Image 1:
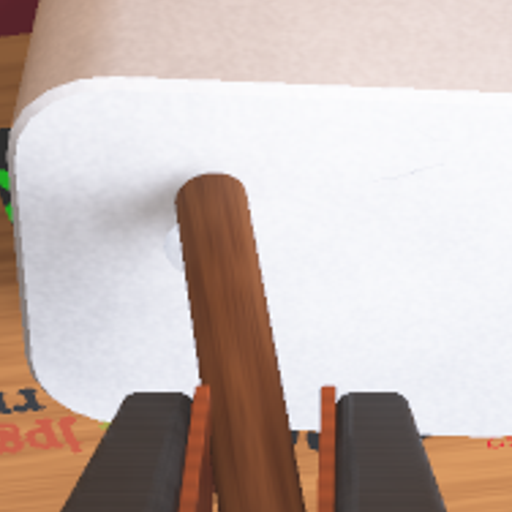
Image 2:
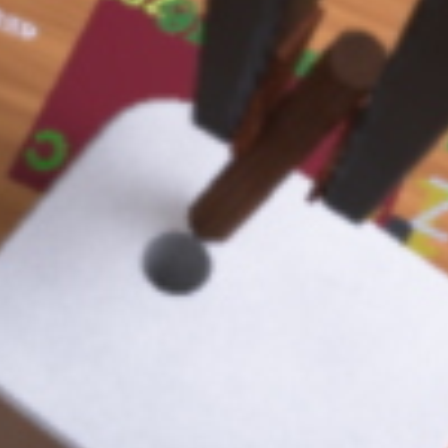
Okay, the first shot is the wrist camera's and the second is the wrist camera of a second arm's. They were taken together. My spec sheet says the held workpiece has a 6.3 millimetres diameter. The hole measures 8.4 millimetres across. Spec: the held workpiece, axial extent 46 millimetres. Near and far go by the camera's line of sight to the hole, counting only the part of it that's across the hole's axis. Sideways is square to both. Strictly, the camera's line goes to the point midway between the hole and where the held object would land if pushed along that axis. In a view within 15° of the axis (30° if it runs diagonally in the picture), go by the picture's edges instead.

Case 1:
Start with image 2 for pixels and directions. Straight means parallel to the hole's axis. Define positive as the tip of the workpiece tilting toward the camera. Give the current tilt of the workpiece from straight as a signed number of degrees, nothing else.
-3

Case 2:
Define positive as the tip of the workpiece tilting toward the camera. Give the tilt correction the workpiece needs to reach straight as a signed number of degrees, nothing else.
3

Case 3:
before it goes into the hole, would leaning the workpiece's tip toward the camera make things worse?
no

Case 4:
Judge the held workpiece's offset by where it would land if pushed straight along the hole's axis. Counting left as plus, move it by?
2.2 mm

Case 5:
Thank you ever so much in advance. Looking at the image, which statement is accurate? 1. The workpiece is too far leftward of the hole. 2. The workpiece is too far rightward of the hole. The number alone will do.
2

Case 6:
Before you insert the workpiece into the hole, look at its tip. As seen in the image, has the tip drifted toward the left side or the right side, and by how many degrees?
The left side, 10 degrees

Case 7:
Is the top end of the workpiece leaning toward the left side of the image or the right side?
Right side

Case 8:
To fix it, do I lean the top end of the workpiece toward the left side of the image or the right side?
Left side

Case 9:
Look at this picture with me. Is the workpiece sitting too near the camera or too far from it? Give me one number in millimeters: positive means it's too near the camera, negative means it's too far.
-6.7 mm

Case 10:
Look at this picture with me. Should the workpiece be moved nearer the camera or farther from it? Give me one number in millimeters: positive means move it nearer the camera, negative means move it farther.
+6.7 mm

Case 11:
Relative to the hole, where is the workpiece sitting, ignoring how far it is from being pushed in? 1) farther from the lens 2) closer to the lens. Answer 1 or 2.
1
